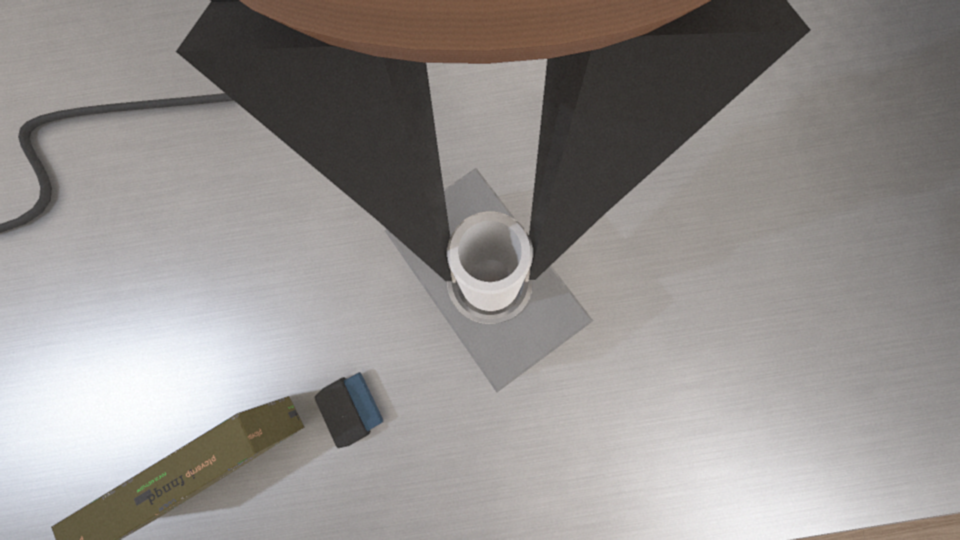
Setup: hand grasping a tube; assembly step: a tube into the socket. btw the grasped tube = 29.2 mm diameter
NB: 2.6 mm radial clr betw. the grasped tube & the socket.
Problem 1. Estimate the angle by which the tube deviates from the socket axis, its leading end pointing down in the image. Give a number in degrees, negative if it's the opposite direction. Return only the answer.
3
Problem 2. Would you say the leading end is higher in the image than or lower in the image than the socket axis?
Lower
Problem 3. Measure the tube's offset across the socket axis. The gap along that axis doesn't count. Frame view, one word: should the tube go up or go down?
up
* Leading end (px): [490, 281]
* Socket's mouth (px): [489, 280]
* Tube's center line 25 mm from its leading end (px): [490, 270]
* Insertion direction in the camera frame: [0.03, 0.16, 0.99]
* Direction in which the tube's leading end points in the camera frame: [0.03, 0.22, 0.98]
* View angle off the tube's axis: 10°
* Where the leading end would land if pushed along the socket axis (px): [490, 281]
